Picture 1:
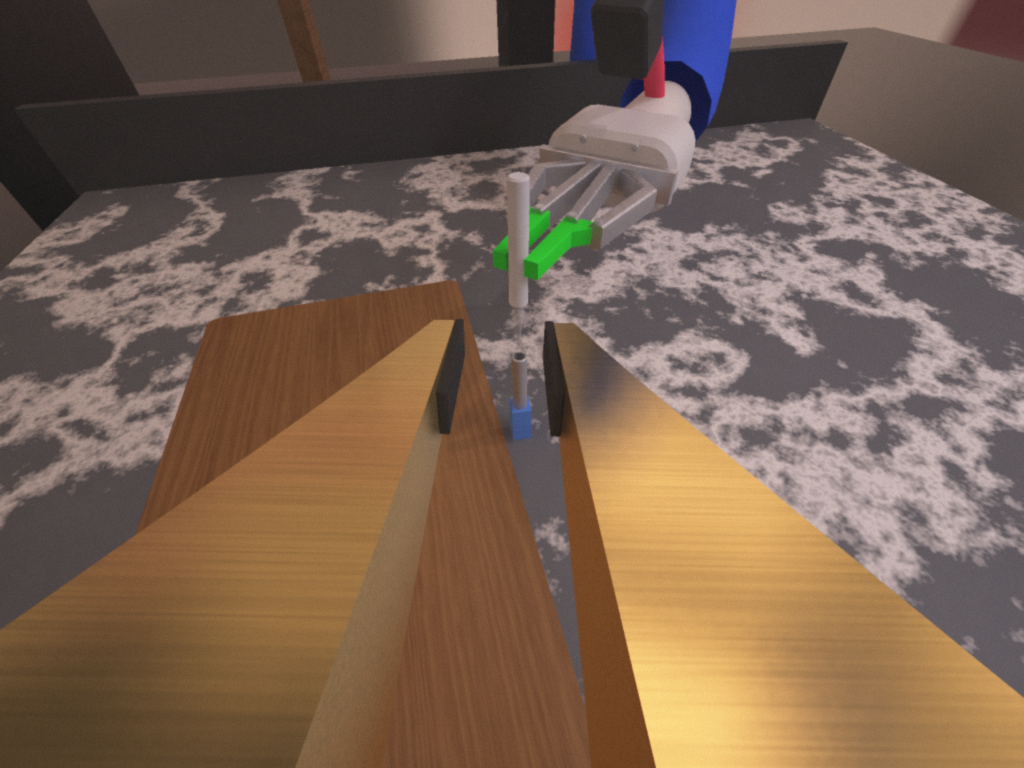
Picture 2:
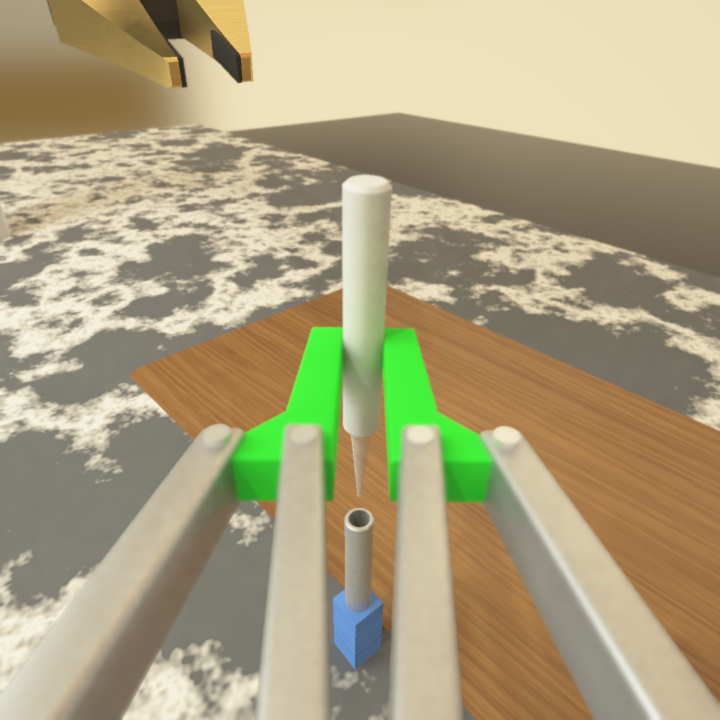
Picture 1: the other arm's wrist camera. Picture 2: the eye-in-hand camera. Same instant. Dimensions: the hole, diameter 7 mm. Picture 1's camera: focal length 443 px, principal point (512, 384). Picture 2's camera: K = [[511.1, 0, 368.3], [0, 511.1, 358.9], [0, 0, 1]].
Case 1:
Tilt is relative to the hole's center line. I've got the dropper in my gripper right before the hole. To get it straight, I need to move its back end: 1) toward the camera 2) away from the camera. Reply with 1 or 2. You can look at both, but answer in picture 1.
1
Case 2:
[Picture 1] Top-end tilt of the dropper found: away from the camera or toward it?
The top end is tilted 2° away from the camera.
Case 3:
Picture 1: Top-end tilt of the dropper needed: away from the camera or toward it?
The top end needs tilting 2° toward the camera.
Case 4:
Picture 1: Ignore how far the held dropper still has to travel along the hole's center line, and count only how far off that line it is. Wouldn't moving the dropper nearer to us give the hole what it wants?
No
